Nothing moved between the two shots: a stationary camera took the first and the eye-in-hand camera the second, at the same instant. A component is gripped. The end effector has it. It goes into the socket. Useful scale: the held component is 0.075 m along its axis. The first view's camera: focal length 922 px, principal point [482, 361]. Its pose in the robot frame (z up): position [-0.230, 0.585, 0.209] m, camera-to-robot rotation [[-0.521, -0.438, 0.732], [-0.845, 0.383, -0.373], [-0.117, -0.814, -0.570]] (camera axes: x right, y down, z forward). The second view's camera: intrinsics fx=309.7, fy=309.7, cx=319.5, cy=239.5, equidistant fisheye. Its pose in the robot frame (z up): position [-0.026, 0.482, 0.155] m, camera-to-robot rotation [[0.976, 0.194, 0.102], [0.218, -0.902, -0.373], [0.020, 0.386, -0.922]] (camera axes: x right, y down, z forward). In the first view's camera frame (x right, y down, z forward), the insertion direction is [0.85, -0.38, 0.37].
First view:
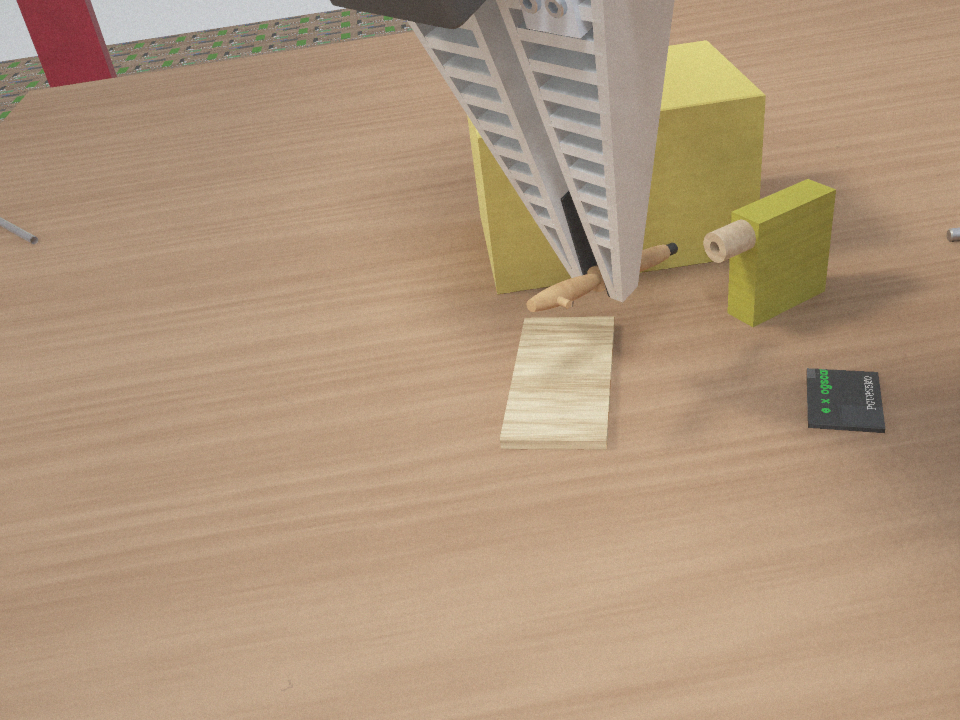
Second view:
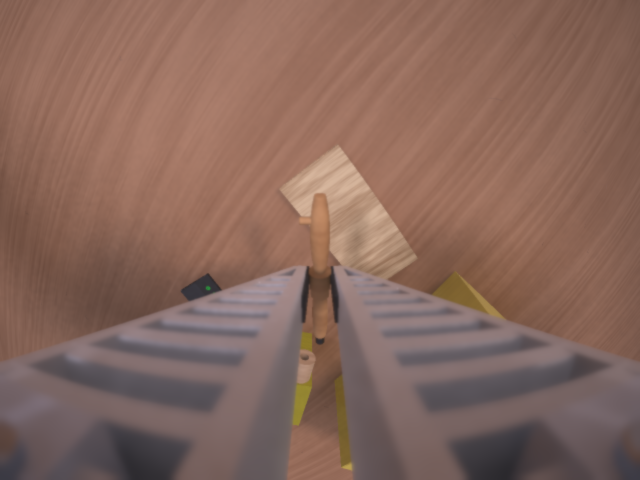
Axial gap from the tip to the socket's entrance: 15.9 mm
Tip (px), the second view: [319, 341]
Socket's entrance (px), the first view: [714, 247]
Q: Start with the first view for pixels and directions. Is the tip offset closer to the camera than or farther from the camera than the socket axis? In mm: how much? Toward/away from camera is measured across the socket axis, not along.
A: Farther, 1.1 mm
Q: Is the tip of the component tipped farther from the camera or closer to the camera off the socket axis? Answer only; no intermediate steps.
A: Farther
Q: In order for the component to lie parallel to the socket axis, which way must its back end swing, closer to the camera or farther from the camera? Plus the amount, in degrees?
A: Farther, 16.4°
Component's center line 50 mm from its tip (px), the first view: [584, 284]
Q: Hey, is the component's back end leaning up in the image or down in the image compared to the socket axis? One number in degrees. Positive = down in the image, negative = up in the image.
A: -0.8
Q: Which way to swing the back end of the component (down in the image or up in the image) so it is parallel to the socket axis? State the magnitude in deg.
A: Down, 0.8°
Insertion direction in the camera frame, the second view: [-0.22, 0.90, 0.37]
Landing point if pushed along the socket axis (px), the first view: [706, 233]
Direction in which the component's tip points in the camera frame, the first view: [0.72, -0.32, 0.62]
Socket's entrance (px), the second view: [304, 357]
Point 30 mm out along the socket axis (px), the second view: [316, 311]
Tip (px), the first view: [673, 248]
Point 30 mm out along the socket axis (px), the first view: [651, 276]
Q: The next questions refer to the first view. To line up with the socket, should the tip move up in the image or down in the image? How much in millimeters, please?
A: Down, 6.0 mm
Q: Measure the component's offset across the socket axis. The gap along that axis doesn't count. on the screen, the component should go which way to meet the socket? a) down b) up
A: a
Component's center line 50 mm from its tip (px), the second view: [319, 257]
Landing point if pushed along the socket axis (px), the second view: [313, 363]
